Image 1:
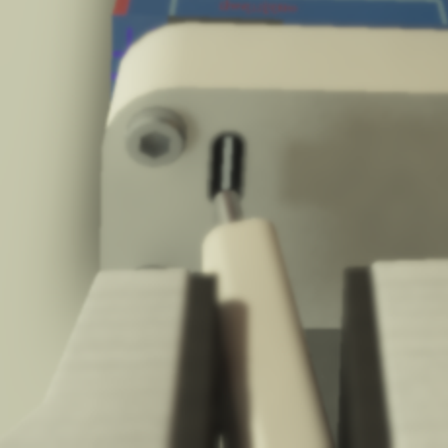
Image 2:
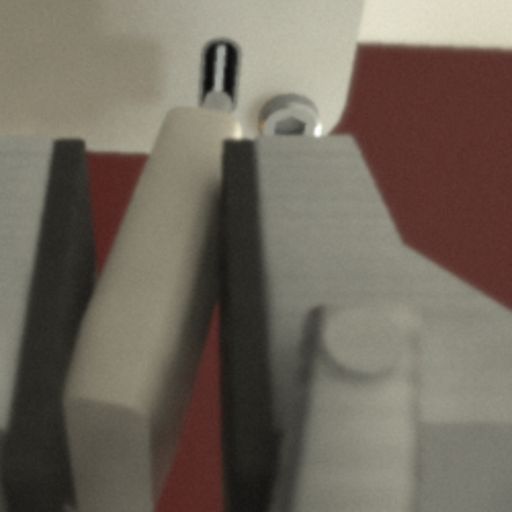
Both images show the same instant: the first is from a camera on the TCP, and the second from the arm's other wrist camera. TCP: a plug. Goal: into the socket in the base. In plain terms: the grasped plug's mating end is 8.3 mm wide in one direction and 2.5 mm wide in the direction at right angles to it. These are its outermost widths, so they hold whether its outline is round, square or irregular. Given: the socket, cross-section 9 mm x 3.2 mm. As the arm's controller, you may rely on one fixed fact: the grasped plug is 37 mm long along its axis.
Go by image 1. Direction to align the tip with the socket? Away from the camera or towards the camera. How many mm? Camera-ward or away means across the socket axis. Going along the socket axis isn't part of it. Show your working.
Image 1: tip at [225, 222], socket at [226, 169]
Image 2: tip at [218, 125], socket at [219, 78]
Let g be the gap along the axis, d the offset away from image 1's camera, and s the offset to the right in image 1
s ≈ 0.2 mm
In image 1 it looks 4.7 mm out along the axis: 0.66 g + 0.75 d = 4.7
In image 2 it looks 4.3 mm out along the axis: 0.59 g - 0.8 d - 0.08 s = 4.3
Solving: g = 7.2 mm, d = -0.1 mm
So: 0.1 mm away
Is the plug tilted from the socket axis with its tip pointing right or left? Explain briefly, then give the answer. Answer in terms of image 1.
Tip at [225, 222]
20 mm back along its center line: [267, 415]
If it were straight, that would be at [214, 417]
The difference has a component of 53.8 px right
At about 12.59 px/mm, that's 53.8 / 12.59 = 4.3 mm
Its back end leans asin(4.3 / 20) = 12° that way, so its tip points left
So: Left
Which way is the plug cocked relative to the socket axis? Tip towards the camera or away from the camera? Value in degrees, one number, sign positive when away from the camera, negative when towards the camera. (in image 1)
-1
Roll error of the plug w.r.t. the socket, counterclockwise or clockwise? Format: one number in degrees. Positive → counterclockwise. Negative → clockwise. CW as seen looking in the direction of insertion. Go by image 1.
3
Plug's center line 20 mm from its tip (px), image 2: [168, 277]
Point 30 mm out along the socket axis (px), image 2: [227, 314]
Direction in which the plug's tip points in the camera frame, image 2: [0.21, -0.62, 0.75]
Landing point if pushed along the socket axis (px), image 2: [217, 79]
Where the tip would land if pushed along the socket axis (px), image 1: [229, 169]
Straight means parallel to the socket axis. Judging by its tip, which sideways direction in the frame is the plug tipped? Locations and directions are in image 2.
Right
